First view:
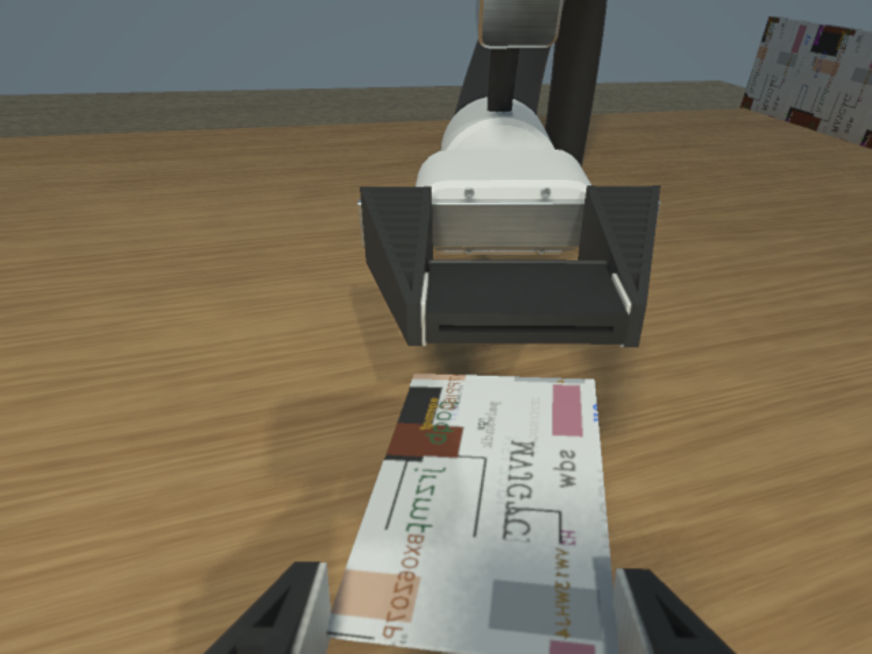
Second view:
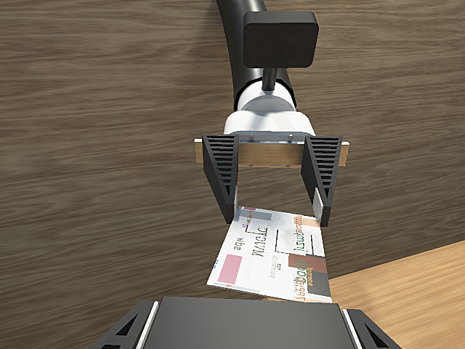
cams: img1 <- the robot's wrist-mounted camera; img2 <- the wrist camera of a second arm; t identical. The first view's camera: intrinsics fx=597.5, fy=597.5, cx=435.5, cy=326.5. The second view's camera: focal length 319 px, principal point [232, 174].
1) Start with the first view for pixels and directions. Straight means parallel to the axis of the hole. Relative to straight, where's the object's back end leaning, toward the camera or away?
It's leaning toward the camera.
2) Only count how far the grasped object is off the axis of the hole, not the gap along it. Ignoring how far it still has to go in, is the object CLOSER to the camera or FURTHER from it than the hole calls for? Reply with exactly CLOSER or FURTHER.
FURTHER
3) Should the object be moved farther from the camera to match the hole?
No
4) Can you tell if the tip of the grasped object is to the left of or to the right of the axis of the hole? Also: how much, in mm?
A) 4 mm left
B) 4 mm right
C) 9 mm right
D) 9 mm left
D
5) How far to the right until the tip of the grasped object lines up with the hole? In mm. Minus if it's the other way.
9
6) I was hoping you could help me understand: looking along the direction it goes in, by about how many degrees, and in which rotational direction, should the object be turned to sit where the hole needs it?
3.9° clockwise
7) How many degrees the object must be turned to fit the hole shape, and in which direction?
3.9° clockwise
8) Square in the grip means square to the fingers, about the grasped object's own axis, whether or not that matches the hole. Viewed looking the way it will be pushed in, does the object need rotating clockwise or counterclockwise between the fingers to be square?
clockwise
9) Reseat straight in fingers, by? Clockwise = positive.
+3.9°
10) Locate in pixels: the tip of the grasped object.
[501, 377]
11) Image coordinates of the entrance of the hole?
[525, 329]
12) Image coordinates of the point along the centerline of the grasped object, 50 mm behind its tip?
[484, 502]
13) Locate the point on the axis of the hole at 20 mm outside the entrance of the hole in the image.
[531, 365]
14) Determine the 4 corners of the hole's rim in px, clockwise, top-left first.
[438, 325], [613, 326], [612, 333], [438, 331]
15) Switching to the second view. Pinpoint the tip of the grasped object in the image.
[267, 296]
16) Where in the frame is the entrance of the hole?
[248, 312]
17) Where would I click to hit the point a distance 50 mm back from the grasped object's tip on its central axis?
[274, 238]
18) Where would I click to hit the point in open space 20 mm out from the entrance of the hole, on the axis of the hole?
[248, 278]
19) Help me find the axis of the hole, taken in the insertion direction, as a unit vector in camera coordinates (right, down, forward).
[-0.05, 0.31, -0.95]
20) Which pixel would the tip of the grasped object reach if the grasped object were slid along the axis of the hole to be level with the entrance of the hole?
[270, 327]
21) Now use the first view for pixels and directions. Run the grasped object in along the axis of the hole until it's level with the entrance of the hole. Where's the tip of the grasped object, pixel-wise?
[498, 346]
